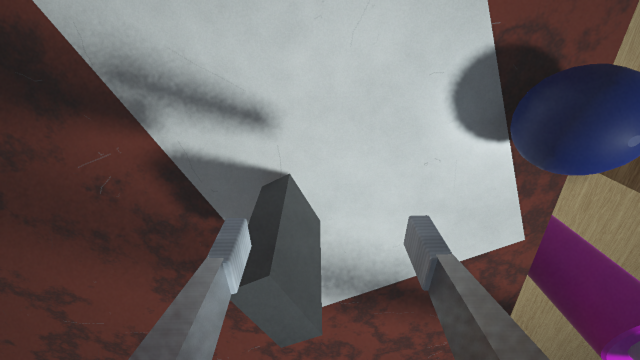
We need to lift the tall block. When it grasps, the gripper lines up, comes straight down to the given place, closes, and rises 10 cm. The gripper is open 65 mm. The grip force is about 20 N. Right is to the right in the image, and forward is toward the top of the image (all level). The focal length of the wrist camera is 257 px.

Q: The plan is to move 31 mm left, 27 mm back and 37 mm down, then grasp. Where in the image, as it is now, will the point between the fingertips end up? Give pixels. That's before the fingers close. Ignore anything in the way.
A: (271, 226)

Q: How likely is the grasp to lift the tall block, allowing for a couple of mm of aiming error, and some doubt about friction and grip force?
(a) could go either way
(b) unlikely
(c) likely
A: c
